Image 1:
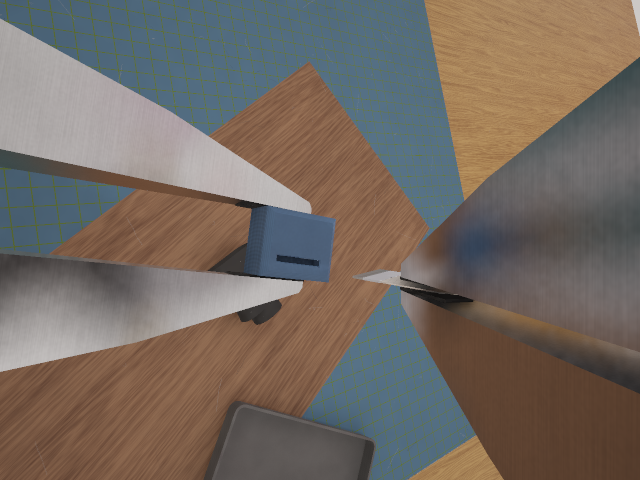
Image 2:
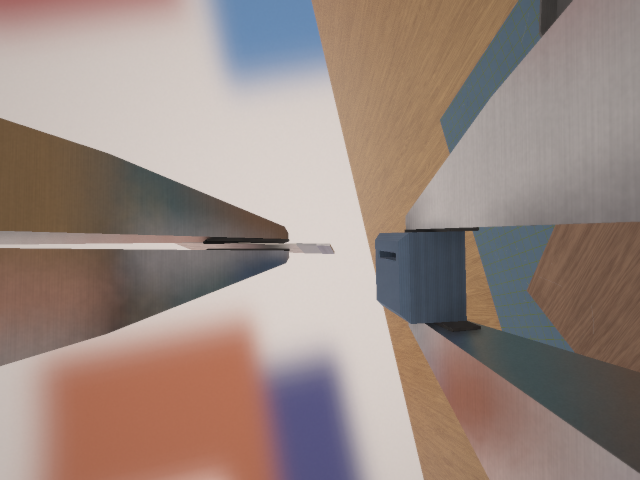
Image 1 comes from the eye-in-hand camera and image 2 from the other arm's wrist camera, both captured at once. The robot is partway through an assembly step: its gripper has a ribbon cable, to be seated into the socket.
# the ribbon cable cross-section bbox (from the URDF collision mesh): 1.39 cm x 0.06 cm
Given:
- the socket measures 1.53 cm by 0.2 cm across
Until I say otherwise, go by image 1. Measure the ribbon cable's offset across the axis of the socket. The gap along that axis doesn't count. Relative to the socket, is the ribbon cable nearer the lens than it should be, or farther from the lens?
Farther
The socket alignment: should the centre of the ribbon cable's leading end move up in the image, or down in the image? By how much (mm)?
1.8 mm up
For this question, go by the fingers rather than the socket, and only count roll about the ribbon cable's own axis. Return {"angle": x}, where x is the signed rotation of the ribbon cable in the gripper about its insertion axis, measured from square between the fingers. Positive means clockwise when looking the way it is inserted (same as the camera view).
{"angle": -6}
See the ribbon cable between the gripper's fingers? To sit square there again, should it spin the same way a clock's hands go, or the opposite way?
It should spin the same way as a clock's hands, by 6°.
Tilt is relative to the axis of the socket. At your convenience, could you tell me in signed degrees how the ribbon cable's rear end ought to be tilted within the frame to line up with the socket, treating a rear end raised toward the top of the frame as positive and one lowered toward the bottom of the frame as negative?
+3°
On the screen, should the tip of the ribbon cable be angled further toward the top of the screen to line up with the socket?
No
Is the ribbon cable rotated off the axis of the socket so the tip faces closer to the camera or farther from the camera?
Closer
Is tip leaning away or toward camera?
toward
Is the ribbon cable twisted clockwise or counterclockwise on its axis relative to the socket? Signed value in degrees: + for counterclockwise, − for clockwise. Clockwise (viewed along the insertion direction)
13
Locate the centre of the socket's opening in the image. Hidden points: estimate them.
(298, 260)
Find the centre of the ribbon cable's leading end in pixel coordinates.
(366, 273)
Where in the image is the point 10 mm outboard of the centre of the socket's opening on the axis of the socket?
(314, 262)
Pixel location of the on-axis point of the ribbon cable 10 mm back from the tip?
(393, 277)
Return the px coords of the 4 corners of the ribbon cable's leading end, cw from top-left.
(352, 275), (379, 269), (379, 270), (352, 277)
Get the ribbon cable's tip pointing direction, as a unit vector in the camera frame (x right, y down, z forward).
[-0.70, -0.08, 0.71]
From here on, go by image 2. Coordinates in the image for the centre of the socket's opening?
(386, 255)
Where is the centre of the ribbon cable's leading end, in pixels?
(332, 249)
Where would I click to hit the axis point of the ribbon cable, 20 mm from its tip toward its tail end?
(269, 247)
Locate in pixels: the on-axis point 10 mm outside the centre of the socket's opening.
(349, 256)
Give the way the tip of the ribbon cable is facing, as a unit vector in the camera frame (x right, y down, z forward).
[0.99, 0.02, -0.15]
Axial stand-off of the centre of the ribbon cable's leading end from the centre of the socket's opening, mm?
11.7 mm
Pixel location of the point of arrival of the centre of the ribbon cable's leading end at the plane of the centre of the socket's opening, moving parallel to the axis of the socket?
(369, 247)
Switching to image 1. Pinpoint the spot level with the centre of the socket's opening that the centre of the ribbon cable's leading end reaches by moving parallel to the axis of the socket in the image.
(345, 271)
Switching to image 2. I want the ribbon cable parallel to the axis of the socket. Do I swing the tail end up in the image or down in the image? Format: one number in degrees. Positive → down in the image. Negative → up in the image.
3
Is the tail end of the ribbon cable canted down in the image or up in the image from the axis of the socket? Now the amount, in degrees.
3° up
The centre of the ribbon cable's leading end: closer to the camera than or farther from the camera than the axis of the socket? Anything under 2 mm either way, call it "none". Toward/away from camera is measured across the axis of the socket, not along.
Farther
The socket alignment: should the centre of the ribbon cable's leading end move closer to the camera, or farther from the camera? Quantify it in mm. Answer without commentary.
18.1 mm closer
